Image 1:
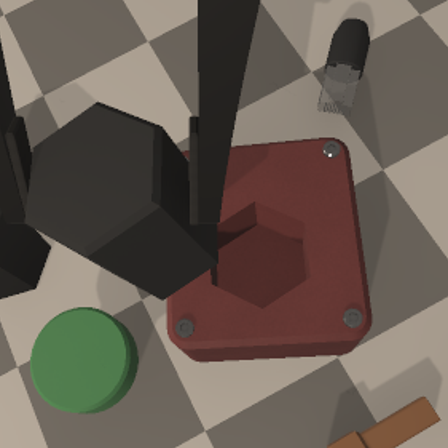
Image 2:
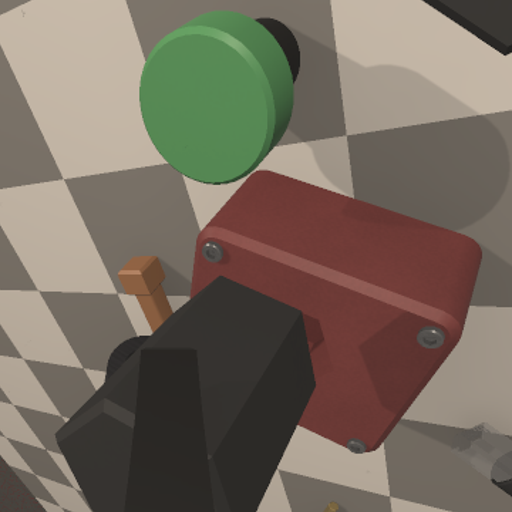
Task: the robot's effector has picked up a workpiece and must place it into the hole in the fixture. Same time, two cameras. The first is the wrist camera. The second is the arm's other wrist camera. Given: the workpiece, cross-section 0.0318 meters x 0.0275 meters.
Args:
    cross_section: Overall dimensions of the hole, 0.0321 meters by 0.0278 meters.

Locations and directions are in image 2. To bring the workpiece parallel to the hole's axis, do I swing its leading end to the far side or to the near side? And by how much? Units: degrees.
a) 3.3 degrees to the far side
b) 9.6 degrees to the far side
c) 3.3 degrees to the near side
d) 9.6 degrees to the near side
d
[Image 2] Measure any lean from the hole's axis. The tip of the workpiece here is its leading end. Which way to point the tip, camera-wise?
Toward the camera.
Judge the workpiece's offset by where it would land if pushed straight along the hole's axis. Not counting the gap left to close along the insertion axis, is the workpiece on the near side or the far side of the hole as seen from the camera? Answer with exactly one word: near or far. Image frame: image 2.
near
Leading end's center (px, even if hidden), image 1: (165,238)
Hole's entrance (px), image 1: (258,253)
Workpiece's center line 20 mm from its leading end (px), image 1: (132,210)
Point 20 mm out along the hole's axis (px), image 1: (255,229)
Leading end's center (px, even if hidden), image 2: (242,346)
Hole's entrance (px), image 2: (273,344)
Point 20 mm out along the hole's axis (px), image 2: (242,399)
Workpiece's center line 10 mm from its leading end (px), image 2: (221,374)
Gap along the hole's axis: 24.0 mm
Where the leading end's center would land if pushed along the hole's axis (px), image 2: (286,276)
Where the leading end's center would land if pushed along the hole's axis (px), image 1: (181,265)
